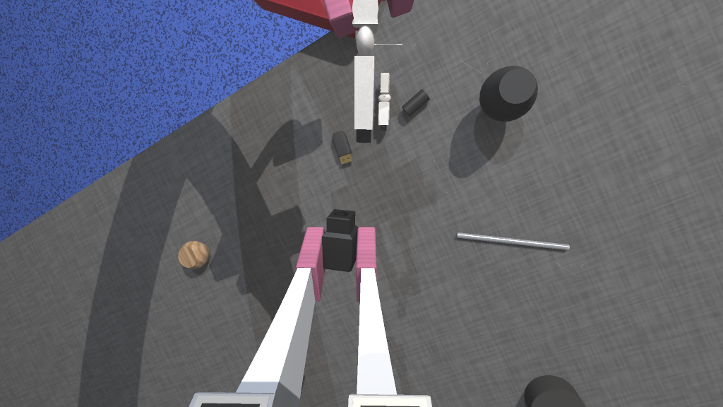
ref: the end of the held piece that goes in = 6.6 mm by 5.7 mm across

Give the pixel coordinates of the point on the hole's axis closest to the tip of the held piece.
(342, 141)
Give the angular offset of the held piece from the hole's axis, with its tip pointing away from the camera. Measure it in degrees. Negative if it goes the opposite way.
5
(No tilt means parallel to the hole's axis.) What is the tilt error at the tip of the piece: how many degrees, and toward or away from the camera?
5° away from the camera
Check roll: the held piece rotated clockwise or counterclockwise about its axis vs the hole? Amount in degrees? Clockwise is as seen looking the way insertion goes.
Hard to tell from this view: probably between 8° clockwise and 21° counterclockwise. A closer look or another angle would help.
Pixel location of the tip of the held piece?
(363, 141)
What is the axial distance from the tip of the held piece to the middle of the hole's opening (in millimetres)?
30.2 mm
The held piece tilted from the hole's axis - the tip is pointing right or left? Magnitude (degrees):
Right, 1°
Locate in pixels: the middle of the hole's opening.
(341, 213)
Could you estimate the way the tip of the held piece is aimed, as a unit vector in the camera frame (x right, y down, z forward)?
[-0.01, 0.92, 0.39]
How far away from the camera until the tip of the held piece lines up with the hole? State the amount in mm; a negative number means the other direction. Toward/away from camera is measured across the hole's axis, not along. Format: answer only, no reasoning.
-1.0
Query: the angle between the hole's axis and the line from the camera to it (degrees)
70°
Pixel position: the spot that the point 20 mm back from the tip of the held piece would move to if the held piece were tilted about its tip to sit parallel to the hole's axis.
(365, 87)
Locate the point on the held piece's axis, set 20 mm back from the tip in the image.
(364, 87)
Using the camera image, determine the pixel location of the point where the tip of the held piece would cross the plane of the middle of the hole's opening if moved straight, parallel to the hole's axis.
(361, 213)
